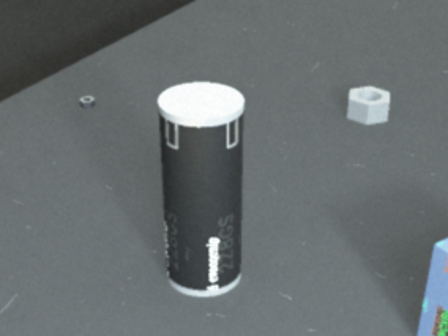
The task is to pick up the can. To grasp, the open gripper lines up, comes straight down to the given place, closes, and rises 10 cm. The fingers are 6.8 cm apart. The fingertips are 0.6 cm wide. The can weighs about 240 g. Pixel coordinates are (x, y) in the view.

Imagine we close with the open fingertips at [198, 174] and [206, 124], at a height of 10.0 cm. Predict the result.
It's held firmly, and lifts cleanly.
